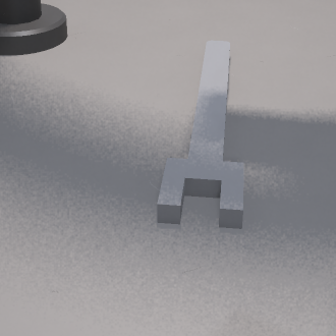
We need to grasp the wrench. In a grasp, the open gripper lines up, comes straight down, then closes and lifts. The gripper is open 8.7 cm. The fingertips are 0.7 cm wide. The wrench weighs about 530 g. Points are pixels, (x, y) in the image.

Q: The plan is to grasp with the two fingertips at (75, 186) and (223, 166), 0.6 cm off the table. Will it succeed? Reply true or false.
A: false
